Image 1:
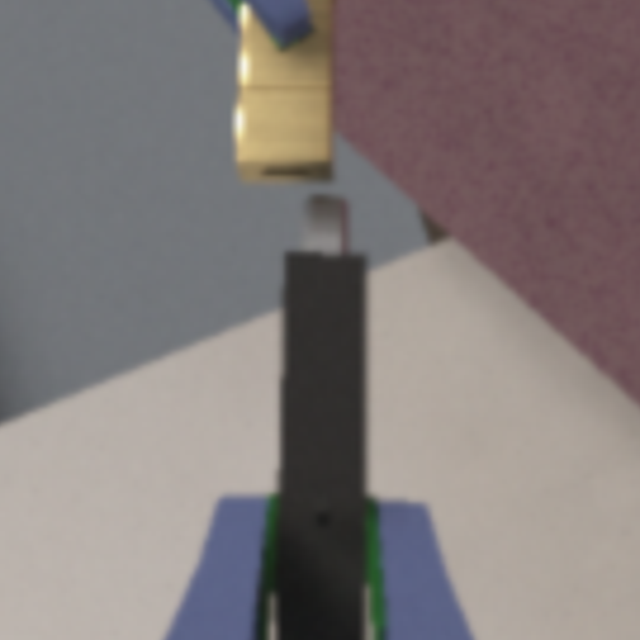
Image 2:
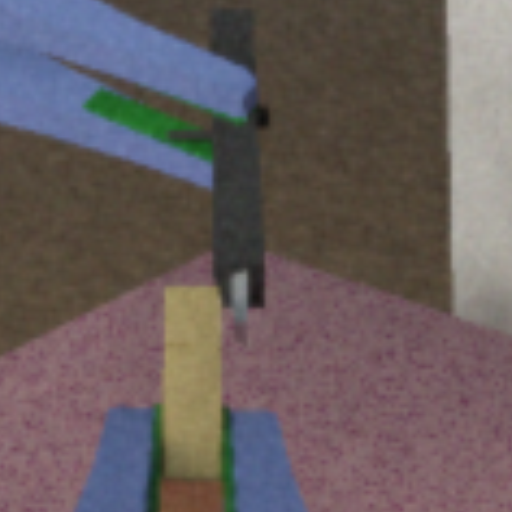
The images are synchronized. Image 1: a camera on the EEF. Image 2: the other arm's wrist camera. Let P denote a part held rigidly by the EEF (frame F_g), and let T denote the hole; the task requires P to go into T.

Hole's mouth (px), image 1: (285, 172)
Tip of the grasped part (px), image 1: (326, 198)
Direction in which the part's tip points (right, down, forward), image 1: [0.04, -0.86, 0.51]
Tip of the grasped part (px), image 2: (241, 333)
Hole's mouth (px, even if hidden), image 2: (192, 314)
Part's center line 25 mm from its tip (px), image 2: (236, 177)
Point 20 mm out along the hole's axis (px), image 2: (193, 186)
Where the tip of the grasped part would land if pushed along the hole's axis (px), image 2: (241, 338)
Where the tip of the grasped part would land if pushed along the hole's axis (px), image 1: (326, 191)
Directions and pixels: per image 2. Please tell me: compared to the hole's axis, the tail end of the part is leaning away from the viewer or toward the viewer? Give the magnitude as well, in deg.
0°
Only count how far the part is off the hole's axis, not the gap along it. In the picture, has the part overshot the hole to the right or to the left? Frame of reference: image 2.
It has overshot to the right.
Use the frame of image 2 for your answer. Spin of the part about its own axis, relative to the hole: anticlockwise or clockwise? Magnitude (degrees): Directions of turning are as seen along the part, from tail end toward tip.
3° clockwise
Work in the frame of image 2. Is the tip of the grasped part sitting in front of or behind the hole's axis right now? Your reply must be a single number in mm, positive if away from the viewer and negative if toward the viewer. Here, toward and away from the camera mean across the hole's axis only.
+4.1
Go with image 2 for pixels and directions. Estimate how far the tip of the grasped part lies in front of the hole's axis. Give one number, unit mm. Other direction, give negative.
-4.1
